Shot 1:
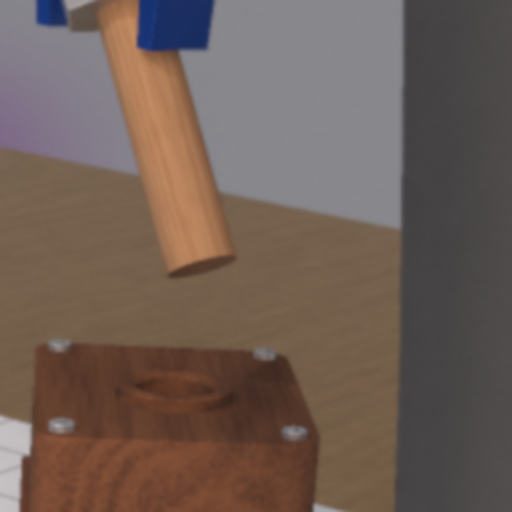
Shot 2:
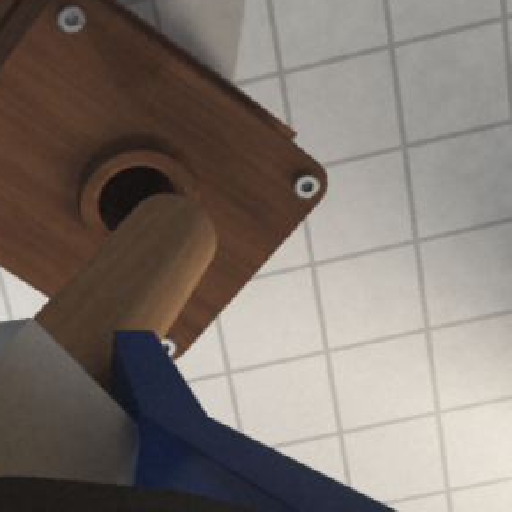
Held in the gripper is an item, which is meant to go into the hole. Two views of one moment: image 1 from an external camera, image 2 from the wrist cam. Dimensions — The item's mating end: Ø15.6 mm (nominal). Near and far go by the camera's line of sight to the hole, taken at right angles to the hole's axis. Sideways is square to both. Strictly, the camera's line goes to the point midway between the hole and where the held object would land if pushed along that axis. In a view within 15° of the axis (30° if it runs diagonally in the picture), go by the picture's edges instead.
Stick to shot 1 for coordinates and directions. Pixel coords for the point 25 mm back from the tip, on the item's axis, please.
(172,159)

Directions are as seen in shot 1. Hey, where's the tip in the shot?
(202,266)

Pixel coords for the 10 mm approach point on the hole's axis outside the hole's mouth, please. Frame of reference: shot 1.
(177,339)

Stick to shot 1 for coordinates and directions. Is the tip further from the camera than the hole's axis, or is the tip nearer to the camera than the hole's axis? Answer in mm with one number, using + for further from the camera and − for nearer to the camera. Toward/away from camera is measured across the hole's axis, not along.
+3.6

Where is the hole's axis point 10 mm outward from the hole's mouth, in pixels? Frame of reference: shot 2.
(150,225)

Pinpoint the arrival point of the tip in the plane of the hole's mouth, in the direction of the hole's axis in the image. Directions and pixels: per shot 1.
(194,379)

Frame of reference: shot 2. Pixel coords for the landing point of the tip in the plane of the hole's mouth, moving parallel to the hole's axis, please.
(140,181)

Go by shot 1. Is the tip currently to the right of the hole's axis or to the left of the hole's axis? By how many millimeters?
4.2 mm right

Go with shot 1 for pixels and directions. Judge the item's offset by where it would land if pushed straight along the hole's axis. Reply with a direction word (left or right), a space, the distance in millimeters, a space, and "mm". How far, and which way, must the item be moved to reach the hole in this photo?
left 4.2 mm

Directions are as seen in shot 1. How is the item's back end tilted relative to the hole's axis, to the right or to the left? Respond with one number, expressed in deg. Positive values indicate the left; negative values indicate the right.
+19

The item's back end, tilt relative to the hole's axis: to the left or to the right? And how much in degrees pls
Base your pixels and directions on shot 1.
19 deg left

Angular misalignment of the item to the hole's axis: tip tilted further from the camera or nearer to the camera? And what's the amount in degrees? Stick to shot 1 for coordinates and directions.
24 deg nearer

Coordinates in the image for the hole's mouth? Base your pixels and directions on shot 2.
(139,205)

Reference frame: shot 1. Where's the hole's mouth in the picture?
(174,383)

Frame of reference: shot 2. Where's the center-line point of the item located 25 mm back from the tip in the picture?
(124,296)

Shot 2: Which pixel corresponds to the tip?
(171,235)

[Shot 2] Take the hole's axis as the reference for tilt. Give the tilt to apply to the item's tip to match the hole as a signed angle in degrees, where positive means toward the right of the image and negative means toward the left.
-26°

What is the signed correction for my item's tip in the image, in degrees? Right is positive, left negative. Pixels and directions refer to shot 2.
-26°
